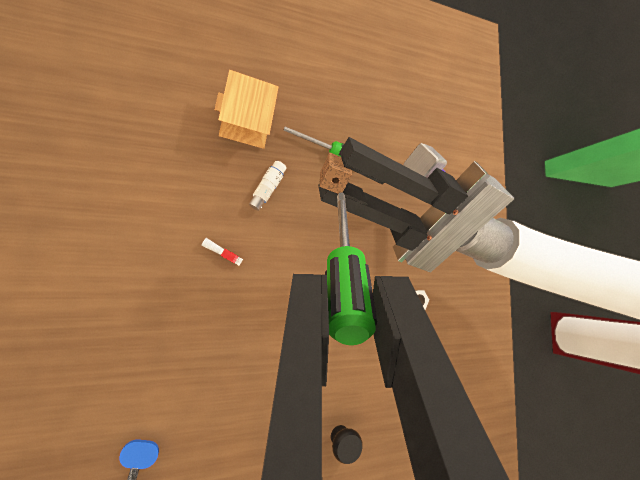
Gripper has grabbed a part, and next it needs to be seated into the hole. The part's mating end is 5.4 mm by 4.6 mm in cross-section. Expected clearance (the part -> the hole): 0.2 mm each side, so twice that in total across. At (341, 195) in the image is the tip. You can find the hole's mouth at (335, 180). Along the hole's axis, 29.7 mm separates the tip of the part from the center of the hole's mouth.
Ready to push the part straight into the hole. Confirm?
No. Move the part 3.1 mm to the left and 5.5 mm further from the camera. Then guide it straight in.
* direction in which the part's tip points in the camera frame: [0.01, -0.63, 0.78]
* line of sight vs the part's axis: 30°
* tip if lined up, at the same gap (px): (336, 202)
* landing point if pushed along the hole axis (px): (339, 174)
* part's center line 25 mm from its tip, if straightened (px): (342, 217)
